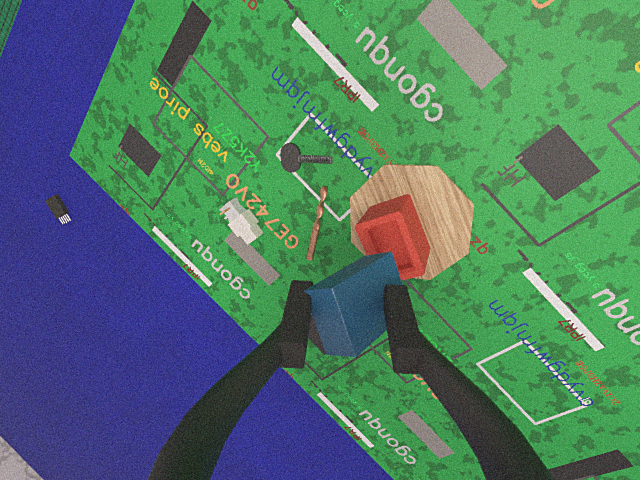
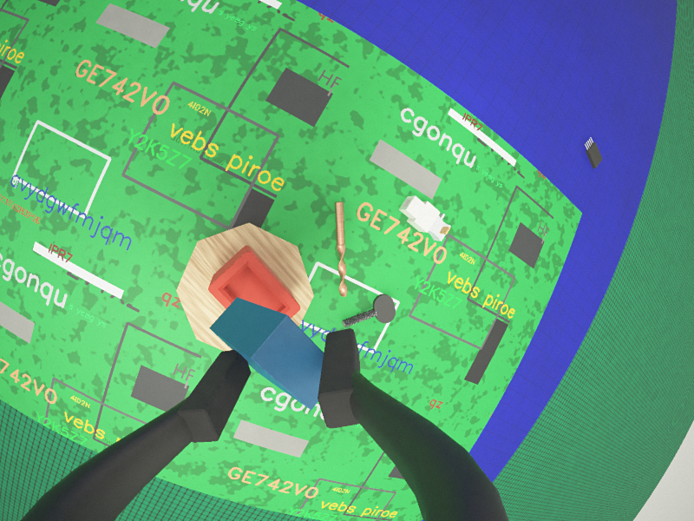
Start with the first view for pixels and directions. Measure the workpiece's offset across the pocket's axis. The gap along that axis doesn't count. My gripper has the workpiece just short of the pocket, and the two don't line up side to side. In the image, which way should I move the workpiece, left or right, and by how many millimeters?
Left, 6.0 mm
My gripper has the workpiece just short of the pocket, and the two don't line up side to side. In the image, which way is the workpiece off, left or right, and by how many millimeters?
Right, 6.0 mm
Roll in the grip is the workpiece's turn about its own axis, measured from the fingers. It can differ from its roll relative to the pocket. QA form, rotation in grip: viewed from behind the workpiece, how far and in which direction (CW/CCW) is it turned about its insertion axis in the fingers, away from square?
27.3° CCW
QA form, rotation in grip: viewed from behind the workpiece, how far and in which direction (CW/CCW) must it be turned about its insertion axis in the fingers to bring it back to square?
27.3° CW
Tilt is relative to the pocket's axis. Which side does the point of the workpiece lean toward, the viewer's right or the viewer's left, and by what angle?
The viewer's right, 19.9°
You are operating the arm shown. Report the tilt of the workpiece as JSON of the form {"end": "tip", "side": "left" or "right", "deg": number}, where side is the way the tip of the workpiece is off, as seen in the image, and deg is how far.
{"end": "tip", "side": "right", "deg": 19.9}
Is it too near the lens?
Yes
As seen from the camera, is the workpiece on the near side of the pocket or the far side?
near
